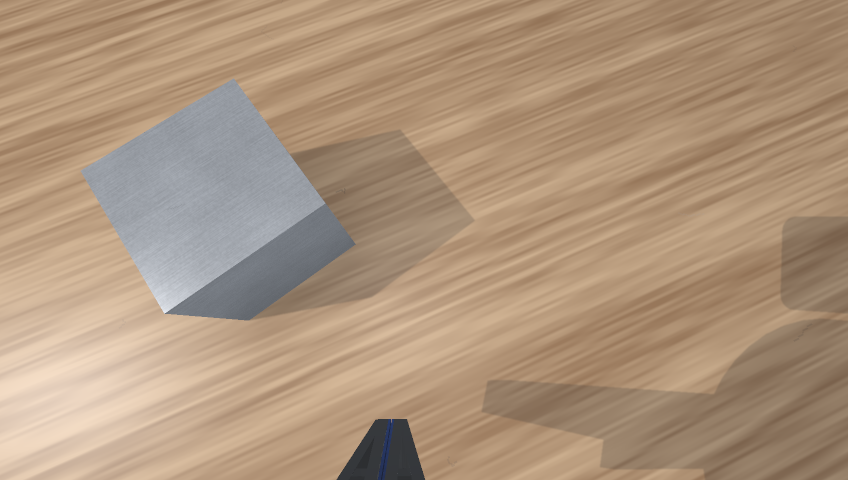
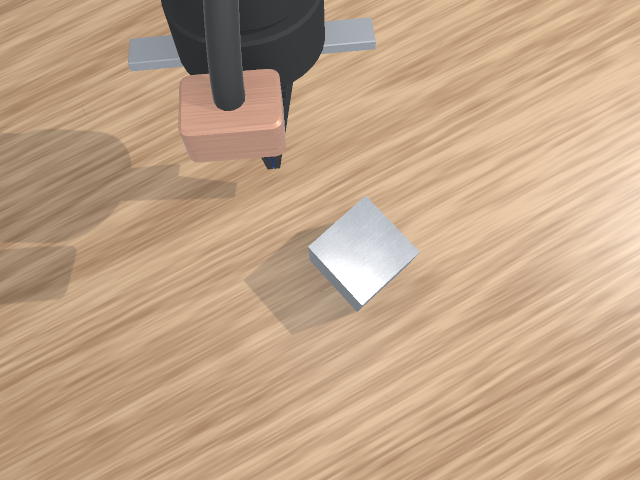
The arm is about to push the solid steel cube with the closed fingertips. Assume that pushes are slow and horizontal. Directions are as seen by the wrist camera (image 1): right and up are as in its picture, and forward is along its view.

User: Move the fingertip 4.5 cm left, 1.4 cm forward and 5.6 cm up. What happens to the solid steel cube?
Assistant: It slides along with almost no turn.

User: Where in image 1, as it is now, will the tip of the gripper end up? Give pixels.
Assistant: (249, 233)

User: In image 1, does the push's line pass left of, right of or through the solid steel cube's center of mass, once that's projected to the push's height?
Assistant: Through it

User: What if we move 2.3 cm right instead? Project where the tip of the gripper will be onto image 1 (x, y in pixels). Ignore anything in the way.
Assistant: (476, 438)

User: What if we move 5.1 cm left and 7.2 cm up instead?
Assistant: (204, 176)

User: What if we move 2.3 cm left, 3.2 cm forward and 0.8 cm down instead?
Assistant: (335, 414)

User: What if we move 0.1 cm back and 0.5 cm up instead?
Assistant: (391, 423)
